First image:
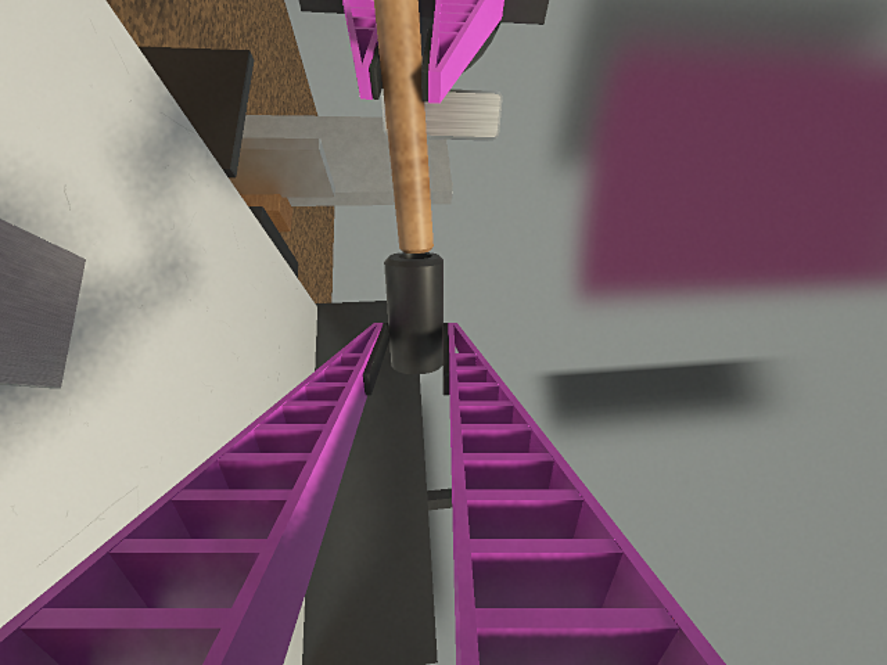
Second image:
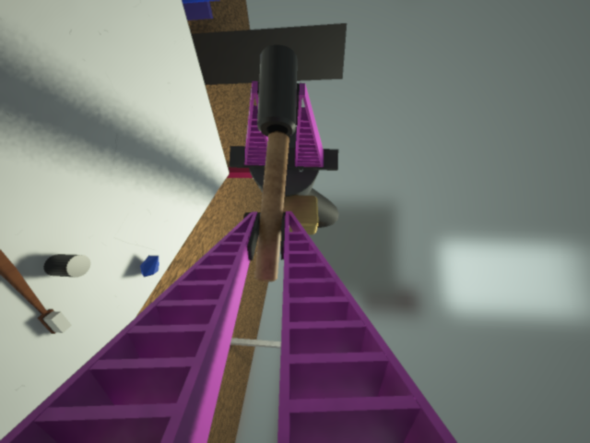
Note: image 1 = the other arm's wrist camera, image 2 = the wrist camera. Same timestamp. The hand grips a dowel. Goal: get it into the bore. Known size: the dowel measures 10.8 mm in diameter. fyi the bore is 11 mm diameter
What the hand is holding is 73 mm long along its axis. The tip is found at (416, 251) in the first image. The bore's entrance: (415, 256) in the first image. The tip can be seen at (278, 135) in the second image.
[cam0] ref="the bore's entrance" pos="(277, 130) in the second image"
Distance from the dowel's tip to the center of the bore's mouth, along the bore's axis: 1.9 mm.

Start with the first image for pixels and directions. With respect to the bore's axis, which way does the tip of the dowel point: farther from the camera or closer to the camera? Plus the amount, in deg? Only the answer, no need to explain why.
0 deg
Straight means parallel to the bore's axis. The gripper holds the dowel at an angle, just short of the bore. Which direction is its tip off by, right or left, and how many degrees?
Right, 3 degrees
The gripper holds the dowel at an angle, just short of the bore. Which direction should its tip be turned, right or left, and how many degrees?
Left, 3 degrees
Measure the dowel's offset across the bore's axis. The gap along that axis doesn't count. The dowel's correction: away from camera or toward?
Away from the camera.
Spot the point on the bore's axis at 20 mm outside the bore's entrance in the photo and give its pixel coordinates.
(413, 189)
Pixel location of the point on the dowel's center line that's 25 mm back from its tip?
(409, 163)
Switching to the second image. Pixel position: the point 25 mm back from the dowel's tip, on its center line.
(274, 182)
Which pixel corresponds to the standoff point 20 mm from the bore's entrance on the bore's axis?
(275, 168)
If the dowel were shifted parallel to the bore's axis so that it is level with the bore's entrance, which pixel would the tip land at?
(278, 132)
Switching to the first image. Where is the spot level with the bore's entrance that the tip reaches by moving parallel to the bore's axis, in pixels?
(417, 257)
